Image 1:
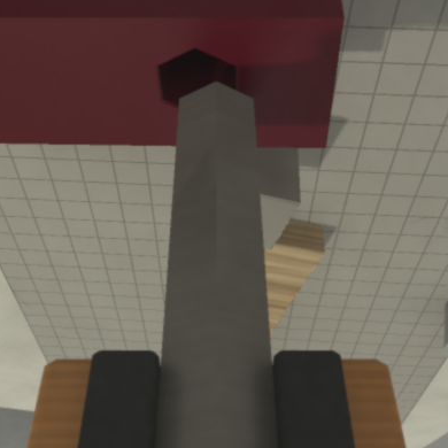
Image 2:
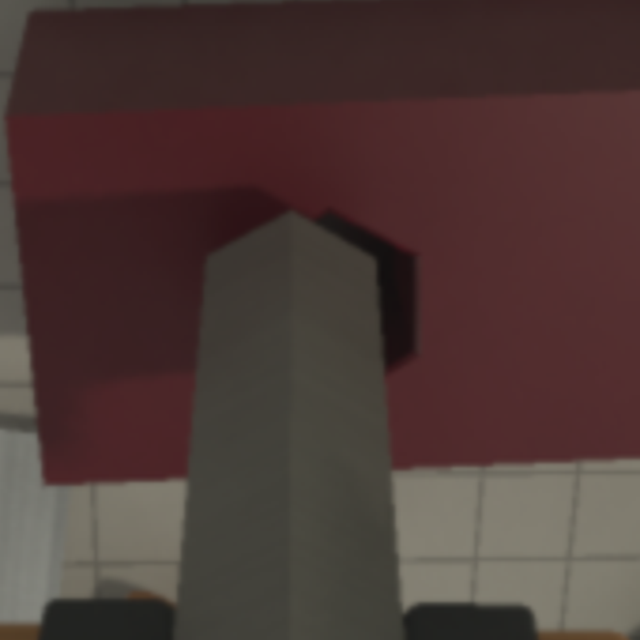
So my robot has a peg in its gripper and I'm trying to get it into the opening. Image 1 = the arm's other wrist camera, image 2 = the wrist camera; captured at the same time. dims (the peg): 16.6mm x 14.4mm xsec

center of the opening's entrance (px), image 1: (198, 84)
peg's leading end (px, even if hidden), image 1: (216, 111)
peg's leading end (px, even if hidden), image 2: (290, 297)
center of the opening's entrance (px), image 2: (331, 310)
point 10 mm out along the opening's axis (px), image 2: (339, 353)
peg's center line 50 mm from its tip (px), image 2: (288, 612)
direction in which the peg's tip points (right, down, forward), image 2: [0.00, -0.61, 0.79]
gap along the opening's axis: 4.4 mm
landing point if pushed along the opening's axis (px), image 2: (287, 279)
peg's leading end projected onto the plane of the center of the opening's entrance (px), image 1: (217, 96)
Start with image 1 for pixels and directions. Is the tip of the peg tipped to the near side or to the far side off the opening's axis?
far side
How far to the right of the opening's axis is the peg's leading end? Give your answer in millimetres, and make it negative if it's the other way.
4.2
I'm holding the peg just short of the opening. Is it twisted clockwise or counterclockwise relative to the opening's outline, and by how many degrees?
Clockwise, 2 degrees.
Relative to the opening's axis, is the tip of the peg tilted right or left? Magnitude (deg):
left, 3 degrees
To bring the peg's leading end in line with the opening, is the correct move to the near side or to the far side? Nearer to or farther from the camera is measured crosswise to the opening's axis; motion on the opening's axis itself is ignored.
near side
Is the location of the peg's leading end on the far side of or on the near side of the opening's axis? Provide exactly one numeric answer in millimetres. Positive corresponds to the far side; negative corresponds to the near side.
2.6
